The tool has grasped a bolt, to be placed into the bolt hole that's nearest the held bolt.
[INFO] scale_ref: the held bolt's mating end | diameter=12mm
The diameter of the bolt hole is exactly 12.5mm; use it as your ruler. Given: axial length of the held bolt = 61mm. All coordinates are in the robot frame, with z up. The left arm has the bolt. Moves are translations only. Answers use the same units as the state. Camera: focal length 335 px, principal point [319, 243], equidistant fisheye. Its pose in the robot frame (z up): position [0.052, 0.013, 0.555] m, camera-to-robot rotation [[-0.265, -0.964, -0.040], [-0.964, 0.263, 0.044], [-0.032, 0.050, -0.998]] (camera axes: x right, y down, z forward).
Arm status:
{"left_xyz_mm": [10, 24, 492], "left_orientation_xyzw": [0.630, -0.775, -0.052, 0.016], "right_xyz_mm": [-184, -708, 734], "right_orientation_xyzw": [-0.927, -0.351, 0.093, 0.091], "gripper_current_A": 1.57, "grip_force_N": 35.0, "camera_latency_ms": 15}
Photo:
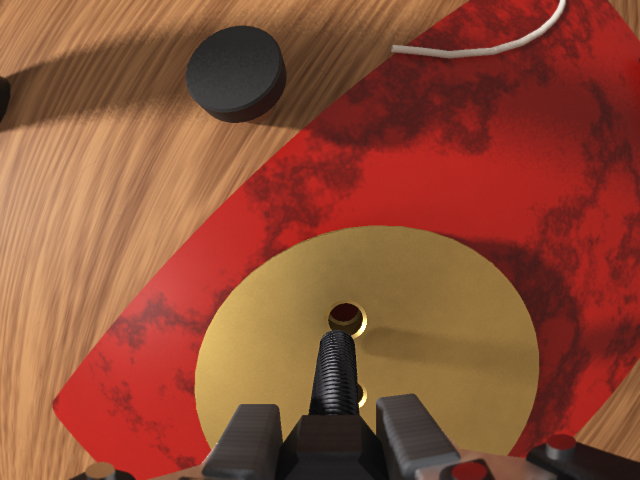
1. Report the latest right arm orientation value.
[-0.927, -0.351, 0.093, 0.091]
